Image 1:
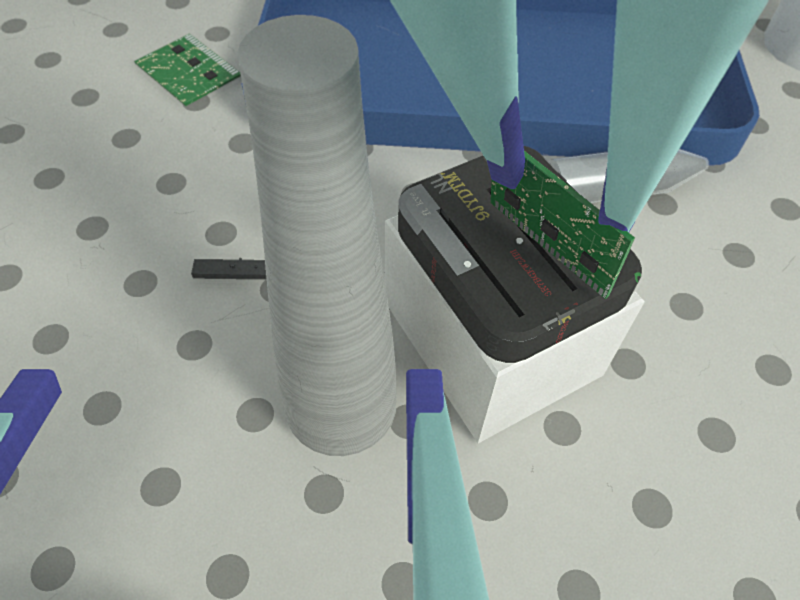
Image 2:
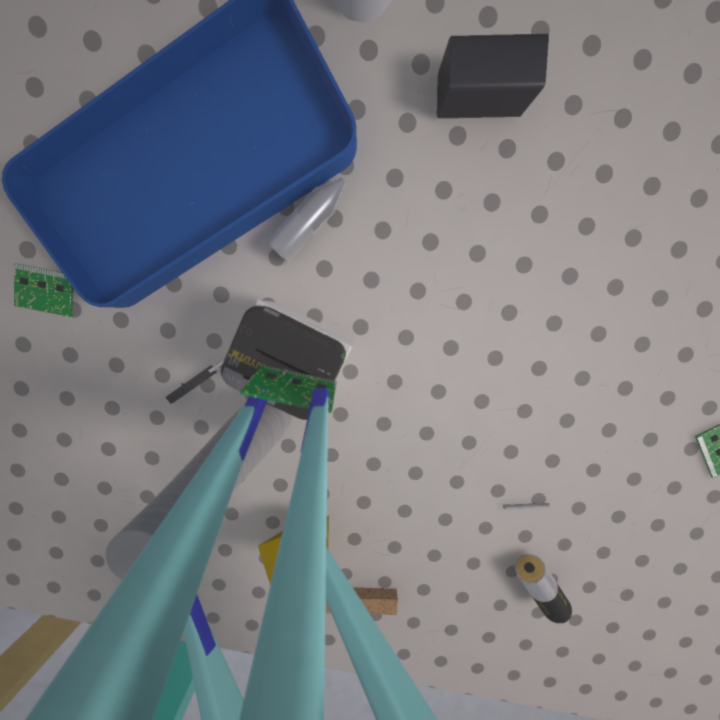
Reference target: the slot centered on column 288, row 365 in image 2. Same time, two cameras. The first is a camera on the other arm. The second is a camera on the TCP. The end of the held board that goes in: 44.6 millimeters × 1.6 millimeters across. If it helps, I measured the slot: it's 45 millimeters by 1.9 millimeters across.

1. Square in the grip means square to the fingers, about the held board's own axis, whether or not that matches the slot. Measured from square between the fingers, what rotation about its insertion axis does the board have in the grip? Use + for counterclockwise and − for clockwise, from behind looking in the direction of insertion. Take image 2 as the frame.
-14°
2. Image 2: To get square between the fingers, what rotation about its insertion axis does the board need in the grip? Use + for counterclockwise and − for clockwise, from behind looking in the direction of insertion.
14°
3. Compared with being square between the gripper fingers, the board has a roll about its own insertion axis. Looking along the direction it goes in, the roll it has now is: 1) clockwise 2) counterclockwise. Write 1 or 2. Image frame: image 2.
1
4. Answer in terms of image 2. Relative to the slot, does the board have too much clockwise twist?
No.
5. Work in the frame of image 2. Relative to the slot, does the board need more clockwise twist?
Yes.
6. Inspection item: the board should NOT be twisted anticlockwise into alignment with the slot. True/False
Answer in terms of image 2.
True
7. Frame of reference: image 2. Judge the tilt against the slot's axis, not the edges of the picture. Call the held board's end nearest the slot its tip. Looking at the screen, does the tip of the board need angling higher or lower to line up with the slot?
Lower
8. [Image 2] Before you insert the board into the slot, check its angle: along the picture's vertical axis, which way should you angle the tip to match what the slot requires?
Down
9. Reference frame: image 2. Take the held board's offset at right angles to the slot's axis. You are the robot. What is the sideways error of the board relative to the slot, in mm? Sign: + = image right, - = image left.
+7.3 mm
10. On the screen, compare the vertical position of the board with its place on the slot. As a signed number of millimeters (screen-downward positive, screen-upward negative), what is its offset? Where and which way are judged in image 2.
+4.3 mm
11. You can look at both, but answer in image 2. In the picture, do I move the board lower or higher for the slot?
Move it higher in the picture.
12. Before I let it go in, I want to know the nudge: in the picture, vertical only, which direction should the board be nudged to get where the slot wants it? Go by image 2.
Up
